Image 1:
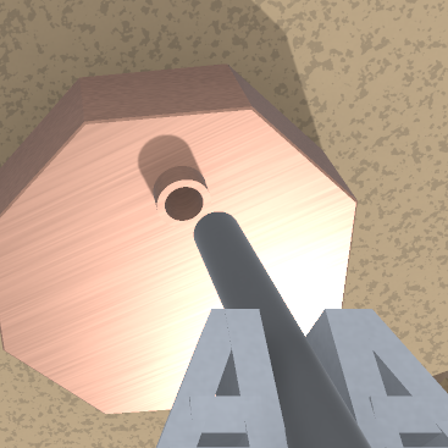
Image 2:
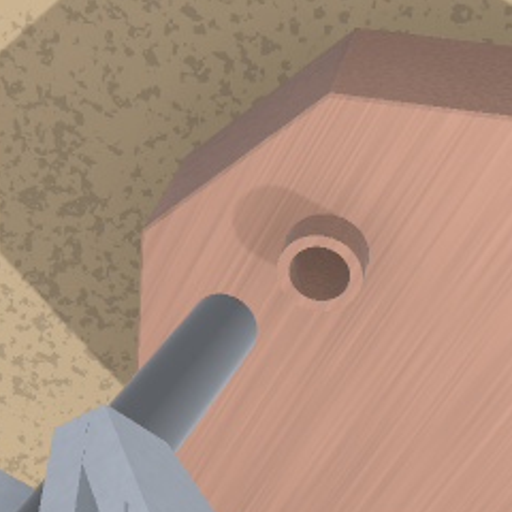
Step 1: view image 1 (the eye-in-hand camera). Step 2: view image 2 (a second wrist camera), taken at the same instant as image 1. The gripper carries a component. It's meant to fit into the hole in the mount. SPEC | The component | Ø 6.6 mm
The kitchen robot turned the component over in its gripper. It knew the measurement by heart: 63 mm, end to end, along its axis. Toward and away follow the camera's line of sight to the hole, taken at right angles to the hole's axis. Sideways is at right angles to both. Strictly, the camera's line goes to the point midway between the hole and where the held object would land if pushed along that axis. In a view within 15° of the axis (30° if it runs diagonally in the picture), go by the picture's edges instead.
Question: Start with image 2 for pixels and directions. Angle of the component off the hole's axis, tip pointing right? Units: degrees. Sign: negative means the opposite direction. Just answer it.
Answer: 7

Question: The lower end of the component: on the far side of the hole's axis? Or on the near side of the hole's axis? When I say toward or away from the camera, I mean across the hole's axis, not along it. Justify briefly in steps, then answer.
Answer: Image 2: tip at [223, 326], hole at [319, 274]
Image 1: tip at [216, 233], hole at [184, 204]
Let g be the gap along the axis, d the offset away from image 2's camera, and s the offset to the right in image 2
s ≈ -7.2 mm
In image 2 it looks 7.5 mm out along the axis: 0.5 g + 0.87 d + 0.04 s = 7.5
In image 1 it looks 3.2 mm across the axis (right is positive): -0.96 d + 0.29 s = 3.2
Solving: g = 25.2 mm, d = -5.5 mm
Answer: Near side

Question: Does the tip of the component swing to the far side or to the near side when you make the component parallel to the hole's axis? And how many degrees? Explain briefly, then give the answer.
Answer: Tip at [223, 326]
20 mm back along its center line: [148, 420]
If it were straight, that would be at [171, 449]
The difference has a component of 16.8 px to the near side
At about 9.7 px/mm, that's 16.8 / 9.7 = 1.7 mm
Its rear end leans asin(1.7 / 20) = 5° that way, so its tip points to the far side
Answer: 5° to the near side

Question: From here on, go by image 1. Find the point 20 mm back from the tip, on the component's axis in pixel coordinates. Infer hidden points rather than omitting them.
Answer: [248, 294]

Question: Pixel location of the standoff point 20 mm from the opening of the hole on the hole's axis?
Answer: [203, 265]

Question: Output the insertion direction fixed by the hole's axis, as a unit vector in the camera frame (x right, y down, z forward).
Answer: [0.00, -0.56, 0.83]

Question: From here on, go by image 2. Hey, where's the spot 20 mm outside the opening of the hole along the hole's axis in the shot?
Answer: [287, 369]

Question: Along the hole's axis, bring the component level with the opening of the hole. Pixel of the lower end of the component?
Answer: [273, 210]

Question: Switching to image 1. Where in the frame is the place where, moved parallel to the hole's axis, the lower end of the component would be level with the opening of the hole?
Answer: [189, 157]
